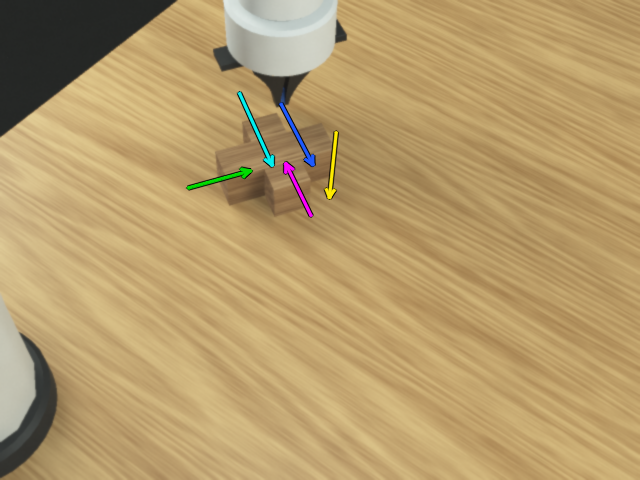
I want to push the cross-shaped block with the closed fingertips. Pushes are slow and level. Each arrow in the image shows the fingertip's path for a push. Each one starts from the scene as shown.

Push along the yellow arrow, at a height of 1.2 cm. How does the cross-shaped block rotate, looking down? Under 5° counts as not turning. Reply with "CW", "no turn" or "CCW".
CW

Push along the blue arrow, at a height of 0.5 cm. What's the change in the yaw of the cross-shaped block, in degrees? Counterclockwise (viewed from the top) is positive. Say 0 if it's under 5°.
-24
